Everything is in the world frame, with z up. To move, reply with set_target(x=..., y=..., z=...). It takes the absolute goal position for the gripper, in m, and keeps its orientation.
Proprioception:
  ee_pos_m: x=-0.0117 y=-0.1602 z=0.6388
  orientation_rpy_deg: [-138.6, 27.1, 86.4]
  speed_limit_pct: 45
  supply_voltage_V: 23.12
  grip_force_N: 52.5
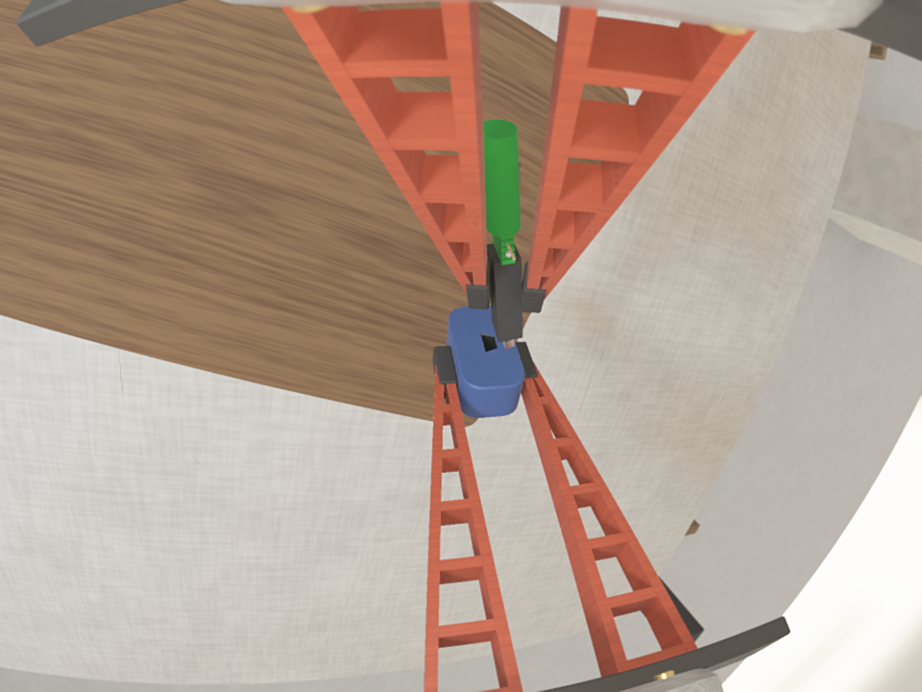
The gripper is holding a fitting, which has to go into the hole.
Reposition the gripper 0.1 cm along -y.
set_target(x=-0.0117, y=-0.1612, z=0.6388)
